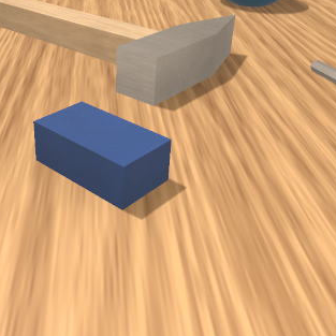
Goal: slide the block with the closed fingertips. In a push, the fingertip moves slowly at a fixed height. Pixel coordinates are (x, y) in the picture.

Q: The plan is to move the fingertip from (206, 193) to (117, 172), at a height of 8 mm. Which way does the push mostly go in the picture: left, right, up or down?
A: left

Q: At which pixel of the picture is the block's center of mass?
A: (100, 150)

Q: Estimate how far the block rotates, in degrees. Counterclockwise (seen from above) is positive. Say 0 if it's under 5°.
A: -19
